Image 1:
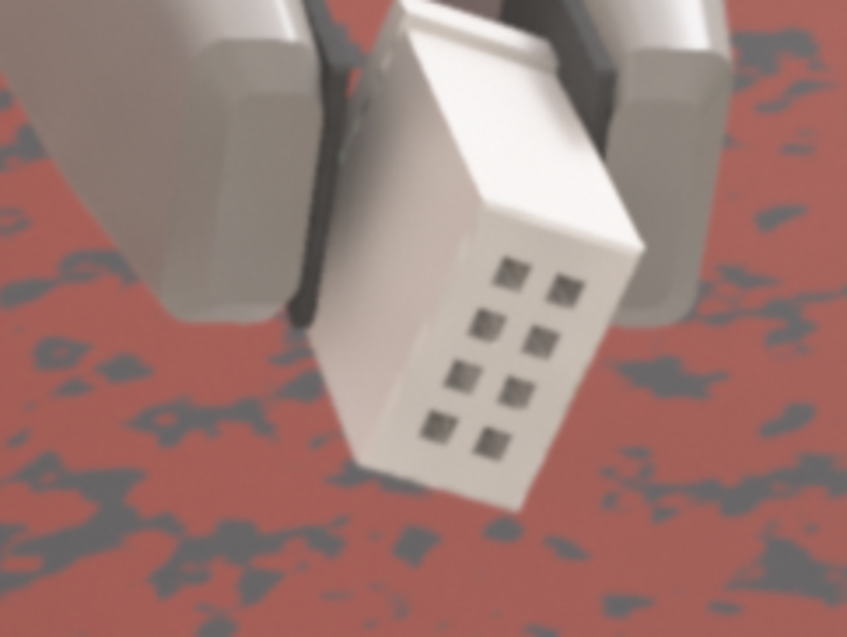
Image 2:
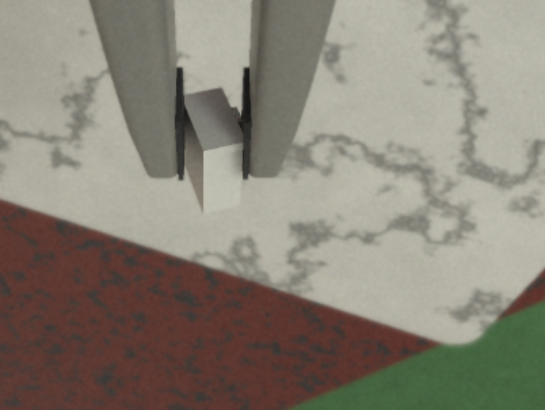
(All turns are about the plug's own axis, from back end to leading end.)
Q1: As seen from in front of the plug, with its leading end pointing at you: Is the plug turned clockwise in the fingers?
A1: Yes

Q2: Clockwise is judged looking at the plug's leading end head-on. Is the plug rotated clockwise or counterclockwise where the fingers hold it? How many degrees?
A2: Clockwise, 17°

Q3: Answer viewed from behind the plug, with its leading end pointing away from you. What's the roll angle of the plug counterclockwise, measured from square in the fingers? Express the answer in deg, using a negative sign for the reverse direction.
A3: 17
